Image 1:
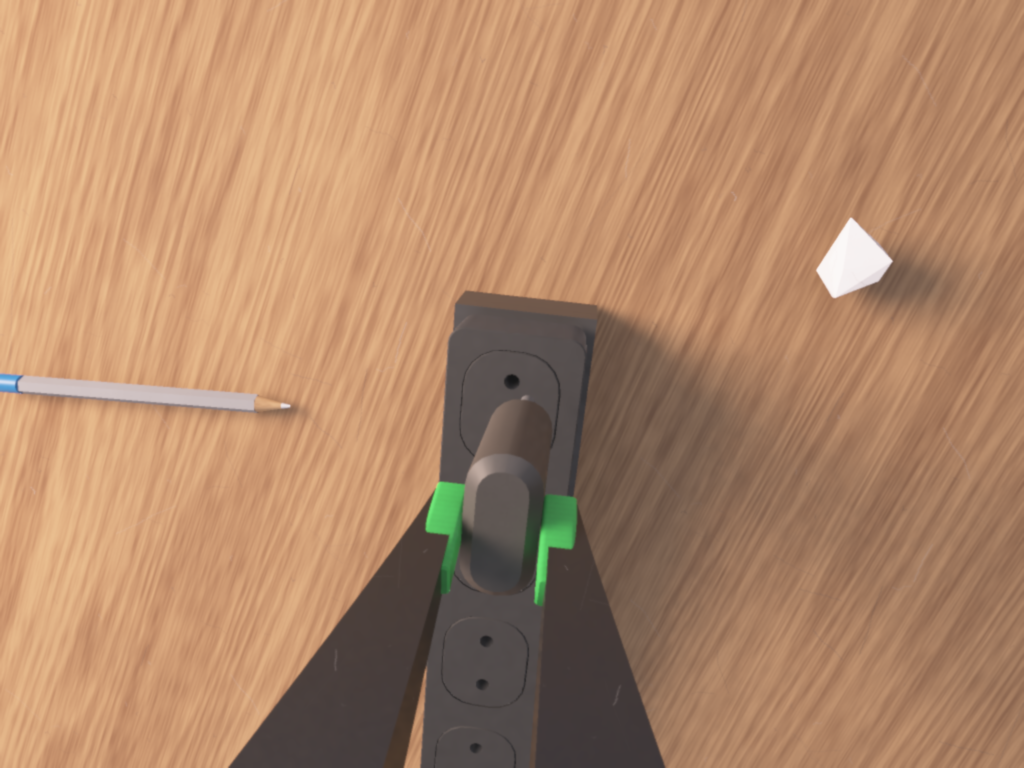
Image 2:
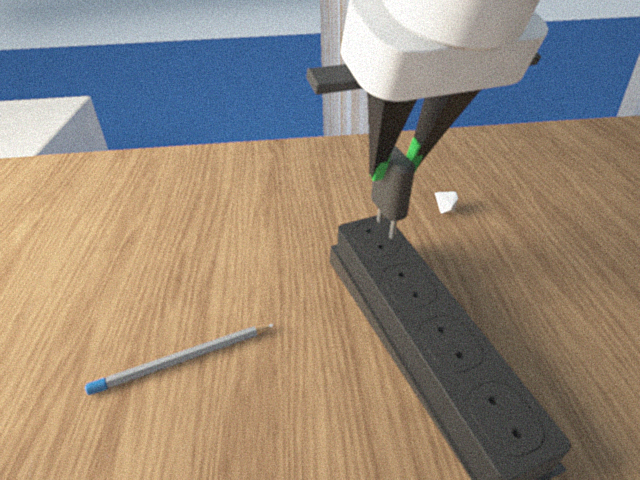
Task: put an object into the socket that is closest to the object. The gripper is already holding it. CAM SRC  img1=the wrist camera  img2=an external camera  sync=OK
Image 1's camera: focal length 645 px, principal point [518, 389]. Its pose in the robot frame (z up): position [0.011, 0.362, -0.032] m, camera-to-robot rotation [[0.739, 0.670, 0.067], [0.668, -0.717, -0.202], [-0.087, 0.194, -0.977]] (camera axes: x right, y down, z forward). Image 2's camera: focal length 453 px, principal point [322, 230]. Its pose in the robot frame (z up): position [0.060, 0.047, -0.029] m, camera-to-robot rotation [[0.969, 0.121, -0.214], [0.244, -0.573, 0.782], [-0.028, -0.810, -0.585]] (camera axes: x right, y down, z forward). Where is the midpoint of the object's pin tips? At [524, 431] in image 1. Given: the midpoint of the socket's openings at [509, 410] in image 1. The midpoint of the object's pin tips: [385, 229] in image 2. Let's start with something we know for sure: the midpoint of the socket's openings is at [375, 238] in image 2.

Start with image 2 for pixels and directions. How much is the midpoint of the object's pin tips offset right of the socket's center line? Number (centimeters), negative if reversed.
0.66
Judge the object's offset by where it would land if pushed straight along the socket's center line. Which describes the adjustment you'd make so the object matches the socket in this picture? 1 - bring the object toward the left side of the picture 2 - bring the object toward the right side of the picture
1
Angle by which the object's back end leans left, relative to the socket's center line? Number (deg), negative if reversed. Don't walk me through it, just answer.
0
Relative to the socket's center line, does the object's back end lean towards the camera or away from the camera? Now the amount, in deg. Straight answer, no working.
0°
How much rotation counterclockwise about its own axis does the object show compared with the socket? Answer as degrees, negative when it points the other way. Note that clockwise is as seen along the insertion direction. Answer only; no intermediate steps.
0
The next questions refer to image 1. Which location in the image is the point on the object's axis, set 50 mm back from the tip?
[505, 507]
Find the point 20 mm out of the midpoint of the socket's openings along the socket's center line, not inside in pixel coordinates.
[501, 432]
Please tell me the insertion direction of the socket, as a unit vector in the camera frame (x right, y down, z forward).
[0.10, -0.29, 0.95]
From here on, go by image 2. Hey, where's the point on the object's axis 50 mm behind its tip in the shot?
[393, 171]
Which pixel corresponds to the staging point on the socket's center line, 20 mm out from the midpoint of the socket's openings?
[377, 217]
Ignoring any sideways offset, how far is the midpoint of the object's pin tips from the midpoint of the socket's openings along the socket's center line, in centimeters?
0.96 cm
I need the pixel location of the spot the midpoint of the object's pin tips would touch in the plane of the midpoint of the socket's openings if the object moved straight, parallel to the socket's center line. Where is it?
[384, 239]
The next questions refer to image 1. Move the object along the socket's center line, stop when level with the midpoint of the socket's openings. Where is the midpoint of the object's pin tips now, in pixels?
[527, 420]
